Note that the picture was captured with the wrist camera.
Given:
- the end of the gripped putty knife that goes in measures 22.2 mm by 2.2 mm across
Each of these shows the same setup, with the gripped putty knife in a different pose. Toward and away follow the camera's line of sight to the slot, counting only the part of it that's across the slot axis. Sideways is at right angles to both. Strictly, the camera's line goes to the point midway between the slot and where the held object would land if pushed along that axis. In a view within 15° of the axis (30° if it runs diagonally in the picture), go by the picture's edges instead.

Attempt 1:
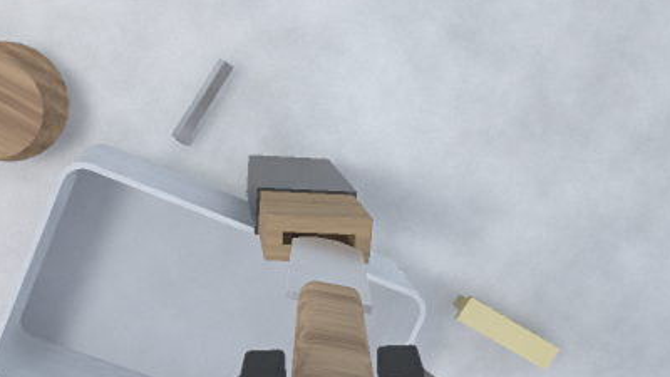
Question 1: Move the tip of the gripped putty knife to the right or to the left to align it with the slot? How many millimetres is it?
2.1 mm left
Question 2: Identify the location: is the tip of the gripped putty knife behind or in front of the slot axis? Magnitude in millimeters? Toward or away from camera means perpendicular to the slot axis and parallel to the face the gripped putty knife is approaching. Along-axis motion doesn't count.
0.5 mm in front
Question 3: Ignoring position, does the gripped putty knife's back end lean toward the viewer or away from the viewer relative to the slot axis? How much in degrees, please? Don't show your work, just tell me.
4° toward
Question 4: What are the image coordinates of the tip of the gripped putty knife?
(326, 240)
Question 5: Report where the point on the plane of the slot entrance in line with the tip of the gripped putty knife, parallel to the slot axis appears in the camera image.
(323, 235)
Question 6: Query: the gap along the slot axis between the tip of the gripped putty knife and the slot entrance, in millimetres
6.1

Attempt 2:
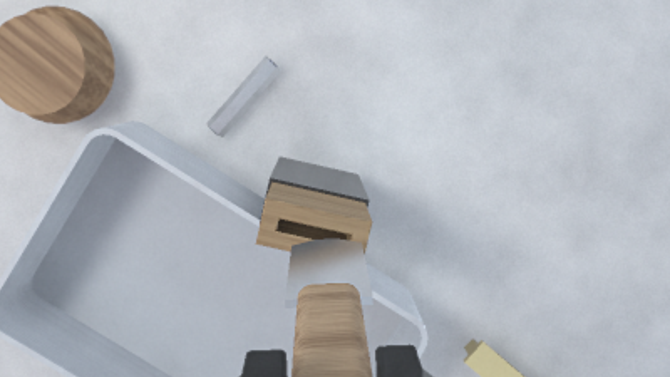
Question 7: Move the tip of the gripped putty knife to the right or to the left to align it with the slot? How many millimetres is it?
4.1 mm left
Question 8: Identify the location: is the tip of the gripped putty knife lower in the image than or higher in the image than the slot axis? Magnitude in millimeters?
2.4 mm lower
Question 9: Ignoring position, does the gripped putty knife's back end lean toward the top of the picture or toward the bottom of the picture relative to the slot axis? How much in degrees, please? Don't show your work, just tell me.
3° down
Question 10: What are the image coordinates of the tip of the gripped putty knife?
(326, 240)
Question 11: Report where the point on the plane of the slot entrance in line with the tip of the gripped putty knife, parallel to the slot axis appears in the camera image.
(326, 240)
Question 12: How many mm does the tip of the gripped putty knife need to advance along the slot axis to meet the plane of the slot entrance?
Hard to tell from nearly end-on: roughly 0 to 14 mm. A look from the side would help.

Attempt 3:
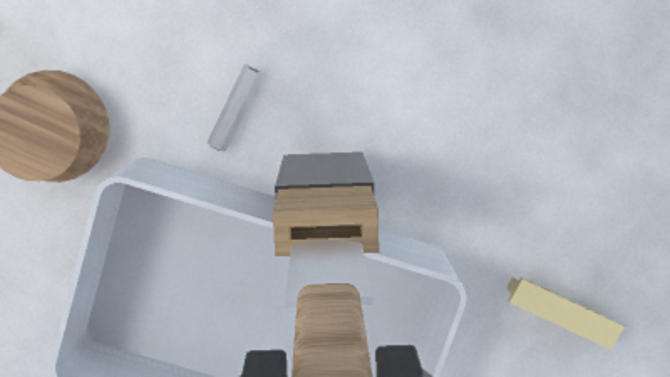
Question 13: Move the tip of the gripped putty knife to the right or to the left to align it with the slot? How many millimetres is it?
0.0 mm
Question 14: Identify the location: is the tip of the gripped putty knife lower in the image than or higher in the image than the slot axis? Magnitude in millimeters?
0.0 mm
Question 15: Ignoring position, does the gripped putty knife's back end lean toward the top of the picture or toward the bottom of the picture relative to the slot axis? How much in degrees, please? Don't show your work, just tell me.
0°
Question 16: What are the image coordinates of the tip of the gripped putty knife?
(326, 240)
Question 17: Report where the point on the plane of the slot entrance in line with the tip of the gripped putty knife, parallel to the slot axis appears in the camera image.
(326, 232)
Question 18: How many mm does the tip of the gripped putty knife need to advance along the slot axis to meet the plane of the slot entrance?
Hard to tell from nearly end-on: roughly 0 to 24 mm. A look from the side would help.

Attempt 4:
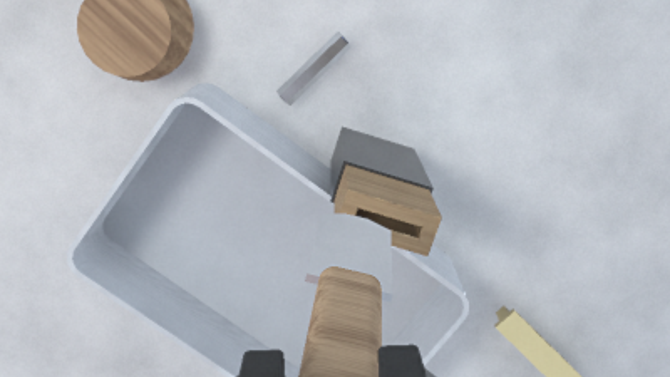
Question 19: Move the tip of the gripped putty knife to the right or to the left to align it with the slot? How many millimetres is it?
10.5 mm right
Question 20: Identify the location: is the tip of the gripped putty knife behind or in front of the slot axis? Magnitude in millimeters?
12.5 mm in front
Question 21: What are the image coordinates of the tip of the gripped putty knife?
(356, 217)
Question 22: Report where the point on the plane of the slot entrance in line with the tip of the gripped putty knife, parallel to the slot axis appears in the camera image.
(353, 195)
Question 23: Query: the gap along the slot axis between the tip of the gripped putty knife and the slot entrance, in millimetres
27.1

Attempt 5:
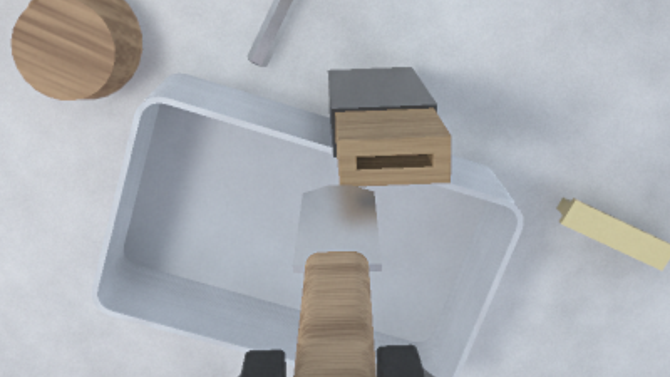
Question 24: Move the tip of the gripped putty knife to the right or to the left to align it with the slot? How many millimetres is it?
19.2 mm right
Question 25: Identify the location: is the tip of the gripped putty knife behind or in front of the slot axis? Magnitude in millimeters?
3.9 mm behind
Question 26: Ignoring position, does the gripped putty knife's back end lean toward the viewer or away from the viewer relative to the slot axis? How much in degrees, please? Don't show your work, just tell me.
1° away
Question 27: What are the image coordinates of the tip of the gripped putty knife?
(338, 186)
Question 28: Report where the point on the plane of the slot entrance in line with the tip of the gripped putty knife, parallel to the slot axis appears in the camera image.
(338, 185)
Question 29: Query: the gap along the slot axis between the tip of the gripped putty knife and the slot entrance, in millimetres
0.7

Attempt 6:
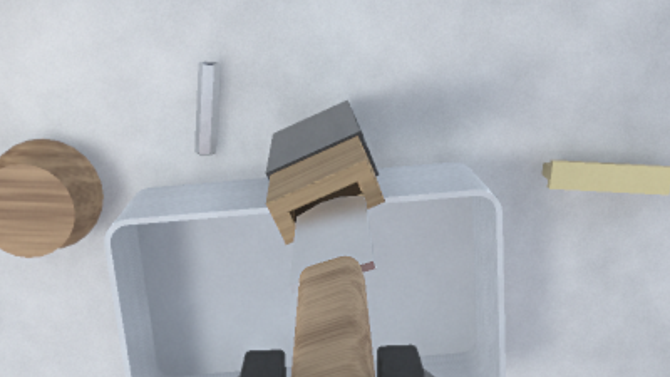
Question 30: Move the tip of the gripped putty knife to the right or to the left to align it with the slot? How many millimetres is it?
1.8 mm left
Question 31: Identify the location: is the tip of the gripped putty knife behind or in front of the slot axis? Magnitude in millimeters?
0.8 mm in front
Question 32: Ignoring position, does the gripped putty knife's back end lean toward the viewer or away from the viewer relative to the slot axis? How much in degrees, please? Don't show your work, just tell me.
3° away
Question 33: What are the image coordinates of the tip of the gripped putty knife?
(331, 201)
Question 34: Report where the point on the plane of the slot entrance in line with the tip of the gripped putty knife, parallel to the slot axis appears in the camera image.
(331, 200)
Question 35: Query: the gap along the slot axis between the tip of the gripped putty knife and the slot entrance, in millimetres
1.4

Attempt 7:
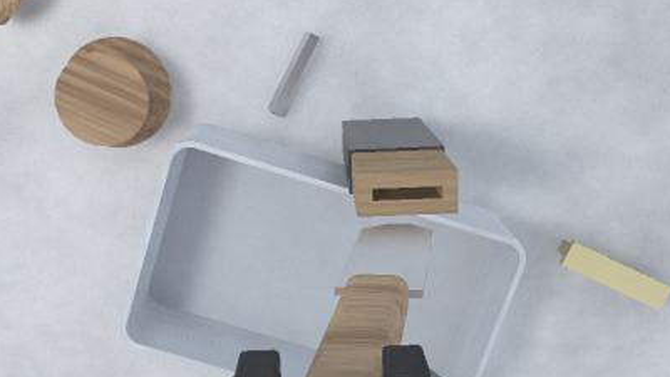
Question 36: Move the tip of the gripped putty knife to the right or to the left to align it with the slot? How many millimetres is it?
6.6 mm right
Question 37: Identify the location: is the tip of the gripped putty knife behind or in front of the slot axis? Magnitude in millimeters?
2.0 mm behind
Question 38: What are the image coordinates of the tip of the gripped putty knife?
(399, 225)
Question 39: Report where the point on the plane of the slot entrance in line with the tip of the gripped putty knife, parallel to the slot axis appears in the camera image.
(392, 206)
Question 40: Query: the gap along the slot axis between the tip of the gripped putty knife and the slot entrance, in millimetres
23.9

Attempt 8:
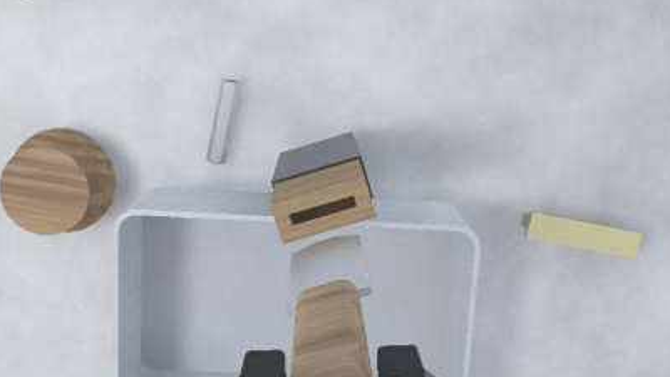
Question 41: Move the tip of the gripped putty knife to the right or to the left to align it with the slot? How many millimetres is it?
0.8 mm left
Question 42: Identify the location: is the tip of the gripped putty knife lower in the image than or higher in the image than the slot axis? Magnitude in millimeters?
3.4 mm lower
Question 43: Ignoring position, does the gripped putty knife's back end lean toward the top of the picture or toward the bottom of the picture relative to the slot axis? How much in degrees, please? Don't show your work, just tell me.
0°
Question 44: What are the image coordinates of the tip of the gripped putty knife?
(326, 240)
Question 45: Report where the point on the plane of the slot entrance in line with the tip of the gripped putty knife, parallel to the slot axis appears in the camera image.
(325, 220)
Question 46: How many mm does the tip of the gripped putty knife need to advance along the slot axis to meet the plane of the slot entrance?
Hard to tell from nearly end-on: roughly 14 to 43 mm. A look from the side would help.
